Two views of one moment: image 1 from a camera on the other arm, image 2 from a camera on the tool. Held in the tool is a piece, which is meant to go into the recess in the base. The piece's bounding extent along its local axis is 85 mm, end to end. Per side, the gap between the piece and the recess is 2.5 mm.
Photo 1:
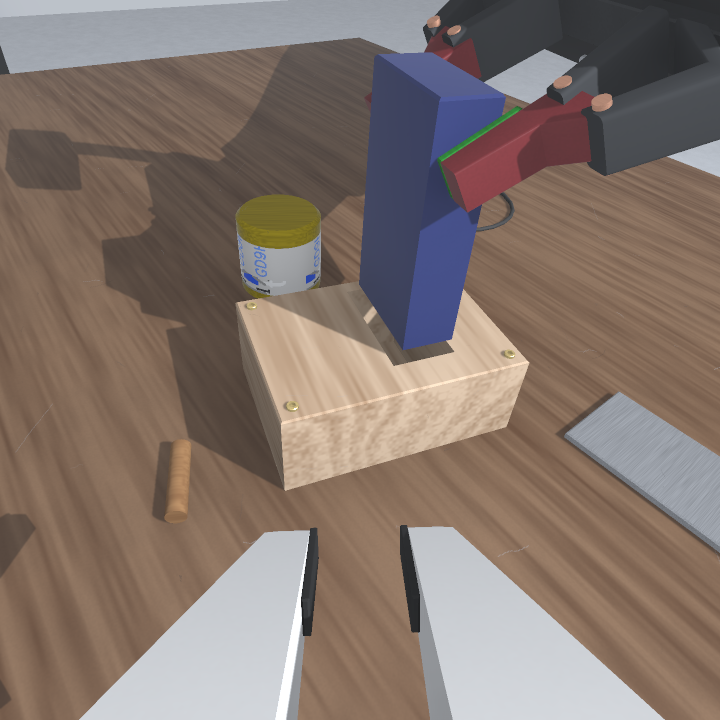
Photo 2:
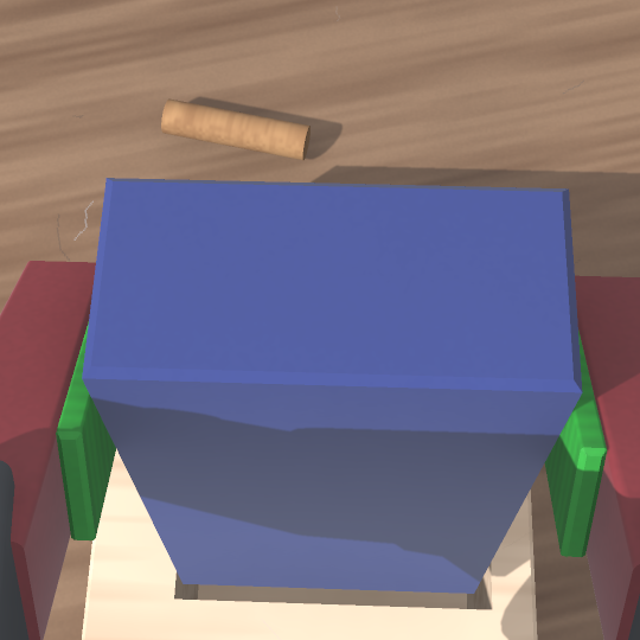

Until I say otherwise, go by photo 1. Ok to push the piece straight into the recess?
Yes. It's lined up and straight, so slide it straight in.
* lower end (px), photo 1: [402, 312]
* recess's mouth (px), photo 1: [397, 320]
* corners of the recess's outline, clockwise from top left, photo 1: [346, 291], [401, 282], [454, 351], [393, 366]
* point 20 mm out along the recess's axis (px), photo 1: [403, 277]
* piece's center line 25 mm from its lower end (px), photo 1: [410, 256]
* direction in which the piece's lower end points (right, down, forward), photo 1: [-0.06, 0.74, 0.67]
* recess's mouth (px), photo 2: [334, 522]
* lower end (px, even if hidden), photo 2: [329, 523]
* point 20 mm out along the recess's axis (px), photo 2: [336, 486]
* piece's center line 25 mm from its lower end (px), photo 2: [330, 475]
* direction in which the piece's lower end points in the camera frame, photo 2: [0.02, 0.43, 0.90]
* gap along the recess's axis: 4.3 mm
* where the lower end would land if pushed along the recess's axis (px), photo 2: [329, 530]
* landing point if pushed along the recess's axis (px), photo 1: [401, 320]

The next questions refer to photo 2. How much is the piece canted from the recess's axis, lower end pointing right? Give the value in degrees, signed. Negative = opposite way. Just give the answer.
0.2

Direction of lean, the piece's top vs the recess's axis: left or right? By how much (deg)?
left, 0.2°
